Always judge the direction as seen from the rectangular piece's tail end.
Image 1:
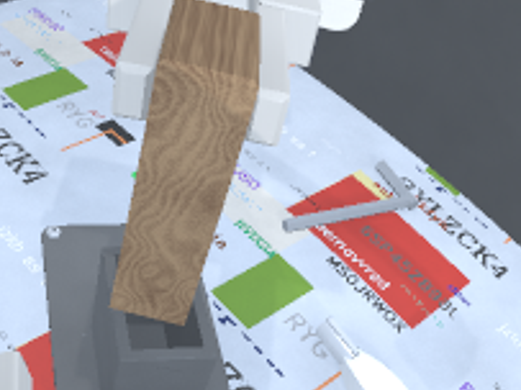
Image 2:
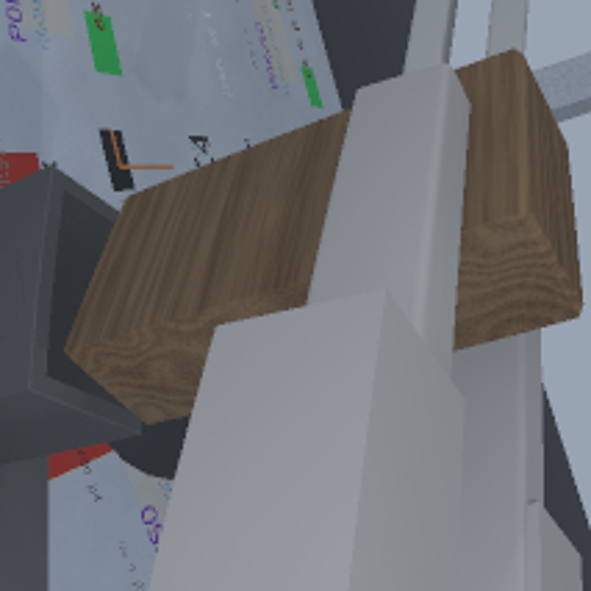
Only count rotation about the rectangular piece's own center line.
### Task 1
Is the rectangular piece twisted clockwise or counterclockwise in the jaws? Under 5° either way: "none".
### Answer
none
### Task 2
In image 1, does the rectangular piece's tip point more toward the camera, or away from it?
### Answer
Away
